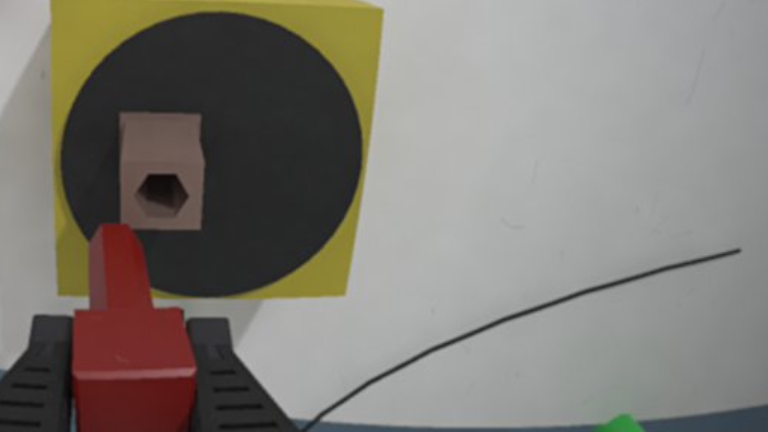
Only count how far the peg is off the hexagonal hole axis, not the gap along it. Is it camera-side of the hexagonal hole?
No.
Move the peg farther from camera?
No
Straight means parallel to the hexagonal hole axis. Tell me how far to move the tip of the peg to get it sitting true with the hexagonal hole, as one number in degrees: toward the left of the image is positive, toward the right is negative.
-5°
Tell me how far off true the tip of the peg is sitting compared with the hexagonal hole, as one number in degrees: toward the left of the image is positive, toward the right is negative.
5°
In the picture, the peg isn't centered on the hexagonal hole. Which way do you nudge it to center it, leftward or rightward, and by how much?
Rightward, 13.5 mm
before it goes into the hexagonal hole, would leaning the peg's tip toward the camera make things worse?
no
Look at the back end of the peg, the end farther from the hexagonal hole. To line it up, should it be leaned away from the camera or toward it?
Away
